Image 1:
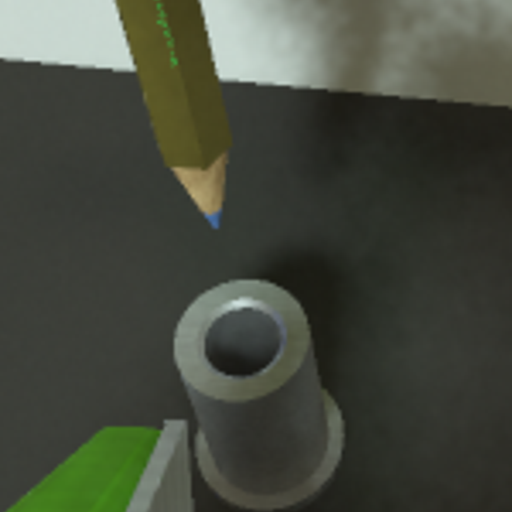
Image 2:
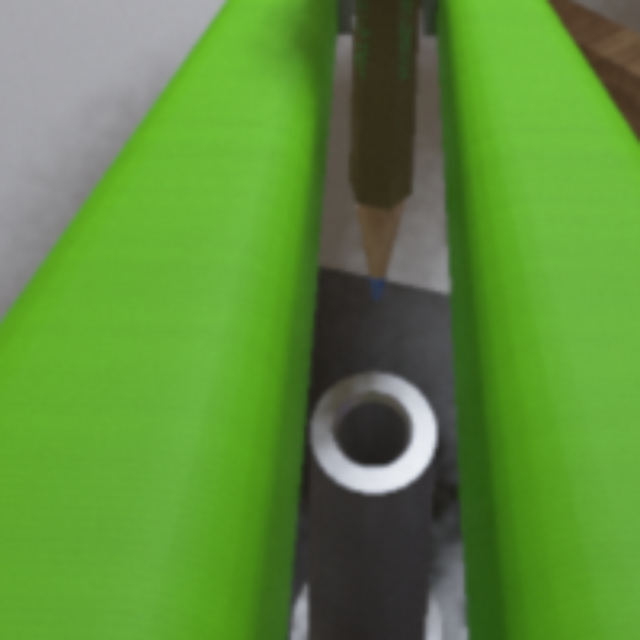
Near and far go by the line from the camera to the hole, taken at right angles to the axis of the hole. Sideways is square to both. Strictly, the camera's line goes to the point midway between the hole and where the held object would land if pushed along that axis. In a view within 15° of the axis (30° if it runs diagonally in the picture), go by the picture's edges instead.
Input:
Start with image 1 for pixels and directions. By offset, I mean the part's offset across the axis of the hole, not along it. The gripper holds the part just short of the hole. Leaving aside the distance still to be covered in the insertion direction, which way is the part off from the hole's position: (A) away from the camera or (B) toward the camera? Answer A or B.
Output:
A
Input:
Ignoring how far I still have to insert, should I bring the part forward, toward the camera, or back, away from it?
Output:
I should bring it forward.
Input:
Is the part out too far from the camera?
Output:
Yes
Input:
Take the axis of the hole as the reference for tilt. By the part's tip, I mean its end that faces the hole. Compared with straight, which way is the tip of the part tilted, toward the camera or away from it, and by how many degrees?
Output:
Toward the camera, 2°
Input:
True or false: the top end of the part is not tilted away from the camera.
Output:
False
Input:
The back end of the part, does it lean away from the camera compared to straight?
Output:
Yes
